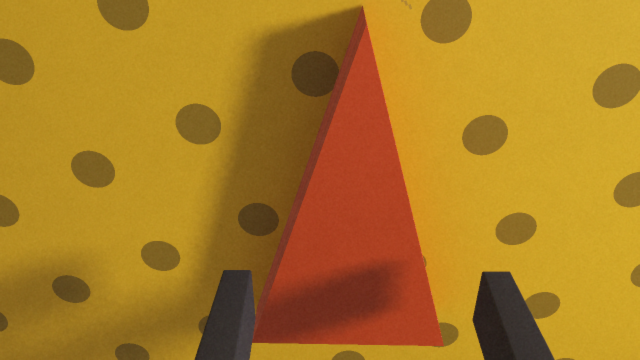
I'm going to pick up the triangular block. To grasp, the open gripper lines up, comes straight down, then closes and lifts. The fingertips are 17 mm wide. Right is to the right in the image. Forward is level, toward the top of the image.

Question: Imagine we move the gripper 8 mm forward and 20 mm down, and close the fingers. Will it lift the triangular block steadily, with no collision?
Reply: Yes
